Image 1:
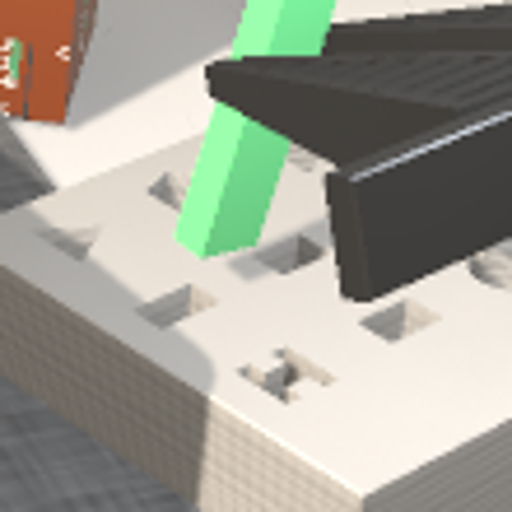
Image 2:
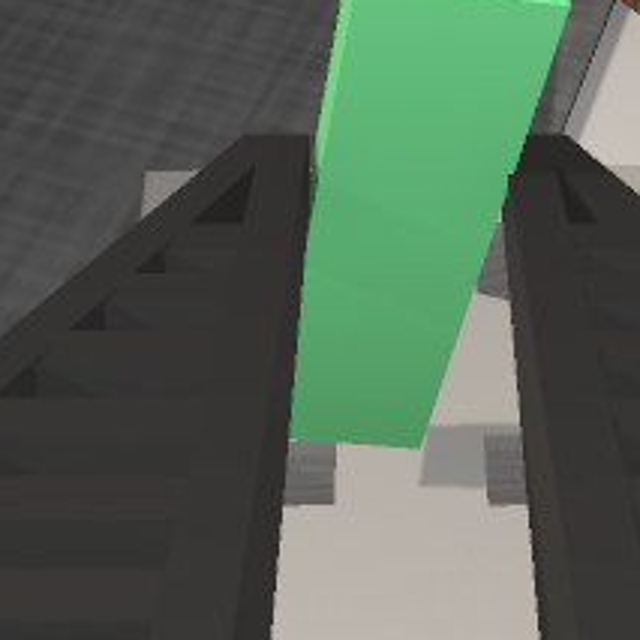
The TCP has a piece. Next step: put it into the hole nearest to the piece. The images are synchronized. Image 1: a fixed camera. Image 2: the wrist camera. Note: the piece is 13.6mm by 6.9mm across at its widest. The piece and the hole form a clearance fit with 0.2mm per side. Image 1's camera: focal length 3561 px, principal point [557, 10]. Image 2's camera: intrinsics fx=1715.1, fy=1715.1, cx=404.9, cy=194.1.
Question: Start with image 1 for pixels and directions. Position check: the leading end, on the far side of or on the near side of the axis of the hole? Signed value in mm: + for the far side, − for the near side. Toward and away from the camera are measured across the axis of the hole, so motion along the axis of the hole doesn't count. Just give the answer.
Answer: +6.4
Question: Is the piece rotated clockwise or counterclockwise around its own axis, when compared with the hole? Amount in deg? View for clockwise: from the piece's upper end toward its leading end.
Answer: 1° clockwise
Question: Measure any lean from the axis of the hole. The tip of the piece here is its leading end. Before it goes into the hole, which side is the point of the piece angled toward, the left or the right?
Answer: It's angled toward the left.
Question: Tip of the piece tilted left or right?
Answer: Left
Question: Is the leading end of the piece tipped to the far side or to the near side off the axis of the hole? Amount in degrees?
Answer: 3° to the near side
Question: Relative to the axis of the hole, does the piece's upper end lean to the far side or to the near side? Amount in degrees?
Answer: 3° to the far side
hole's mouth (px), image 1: [176, 305]
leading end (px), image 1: [215, 241]
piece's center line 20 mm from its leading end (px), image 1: [248, 139]
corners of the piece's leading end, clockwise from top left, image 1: [173, 237], [229, 224], [257, 244], [200, 259]
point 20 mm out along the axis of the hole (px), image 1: [188, 203]
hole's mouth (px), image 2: [261, 472]
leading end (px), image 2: [346, 409]
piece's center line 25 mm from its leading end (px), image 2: [386, 254]
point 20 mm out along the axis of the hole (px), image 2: [247, 344]
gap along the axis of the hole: 9.4 mm
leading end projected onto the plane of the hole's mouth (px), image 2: [348, 466]
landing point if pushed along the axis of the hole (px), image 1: [210, 288]
